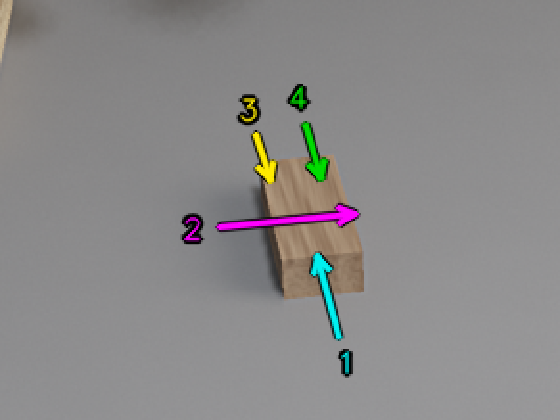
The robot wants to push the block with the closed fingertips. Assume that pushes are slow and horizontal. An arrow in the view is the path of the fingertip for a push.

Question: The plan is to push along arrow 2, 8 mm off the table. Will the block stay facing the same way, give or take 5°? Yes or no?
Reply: No
